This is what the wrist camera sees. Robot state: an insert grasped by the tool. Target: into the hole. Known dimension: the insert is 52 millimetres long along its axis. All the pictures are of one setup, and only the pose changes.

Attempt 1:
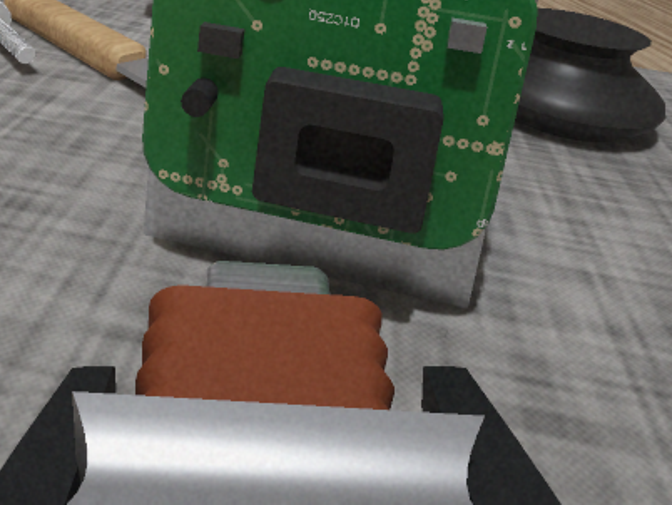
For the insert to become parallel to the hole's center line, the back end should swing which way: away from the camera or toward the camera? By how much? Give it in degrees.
toward, 10°
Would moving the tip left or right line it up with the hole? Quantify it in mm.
right, 6.1 mm
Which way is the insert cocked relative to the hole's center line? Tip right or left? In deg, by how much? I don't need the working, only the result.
left, 14°

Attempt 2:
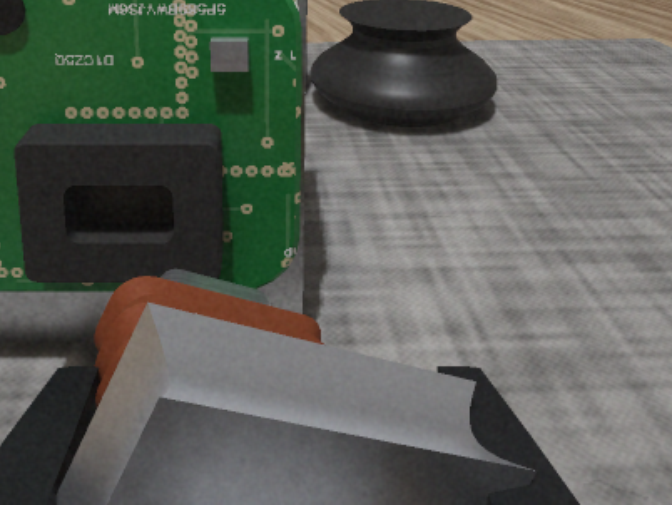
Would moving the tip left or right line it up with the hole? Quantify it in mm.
left, 15.0 mm
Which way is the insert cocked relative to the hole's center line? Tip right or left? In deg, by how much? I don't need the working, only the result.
left, 14°
